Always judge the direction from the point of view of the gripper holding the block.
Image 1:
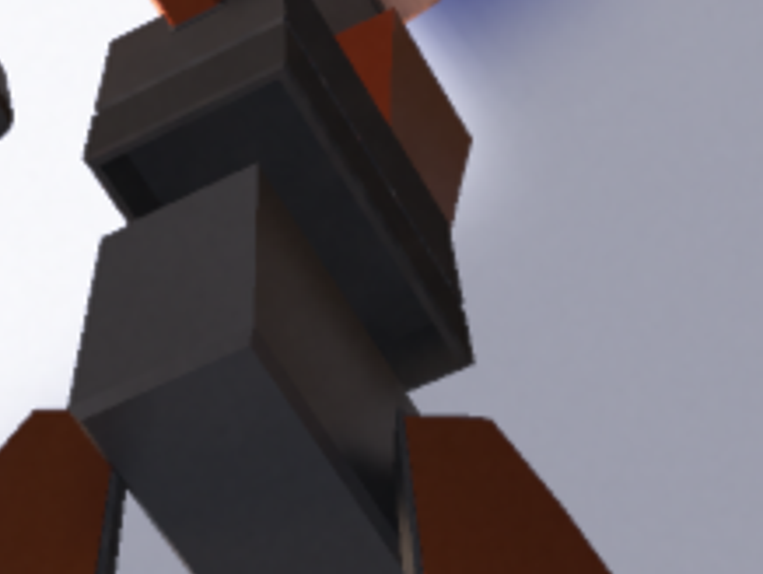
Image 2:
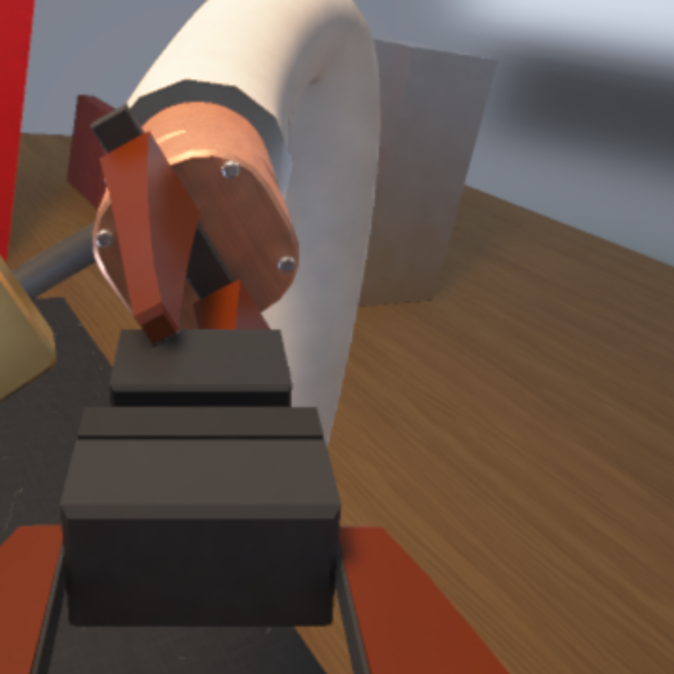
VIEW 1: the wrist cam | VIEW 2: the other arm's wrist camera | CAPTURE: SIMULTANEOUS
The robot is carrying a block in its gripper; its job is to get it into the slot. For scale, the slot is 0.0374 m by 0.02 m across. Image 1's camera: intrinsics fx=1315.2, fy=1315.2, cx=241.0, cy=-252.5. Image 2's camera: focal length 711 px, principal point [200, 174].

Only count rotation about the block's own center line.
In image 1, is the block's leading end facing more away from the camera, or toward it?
Away
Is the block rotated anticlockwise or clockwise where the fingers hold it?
Anticlockwise
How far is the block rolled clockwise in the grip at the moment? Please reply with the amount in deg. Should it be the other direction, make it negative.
-29.8
